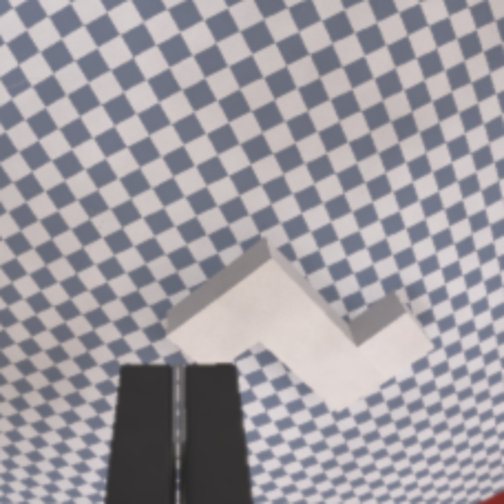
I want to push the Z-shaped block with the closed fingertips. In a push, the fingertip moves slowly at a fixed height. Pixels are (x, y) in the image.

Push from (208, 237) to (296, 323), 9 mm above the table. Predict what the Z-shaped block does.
It slides along with almost no turn.
